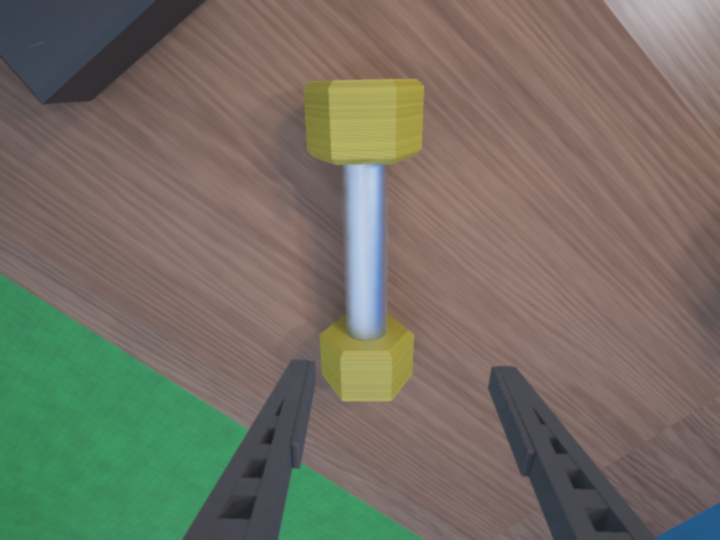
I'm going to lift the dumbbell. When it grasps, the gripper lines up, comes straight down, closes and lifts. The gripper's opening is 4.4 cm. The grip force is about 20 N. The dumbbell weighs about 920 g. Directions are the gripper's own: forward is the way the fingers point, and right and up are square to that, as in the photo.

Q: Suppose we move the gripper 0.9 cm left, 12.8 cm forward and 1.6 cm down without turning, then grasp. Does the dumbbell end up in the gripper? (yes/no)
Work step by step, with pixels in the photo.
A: Open fingertips: (327, 247) and (407, 249)
Their height above the table: 2.2 cm
Way in: clear.
The fingers overlap it by 1.4 cm from their tips.
Width at the pads: 2.4 cm
Once gripped, the pads press on it head-on.
Weight: about 920 g
Center of mass: (365, 251), 0.2 cm horizontally from the middle of where it's gripped
The pads can hold that.
Answer: yes
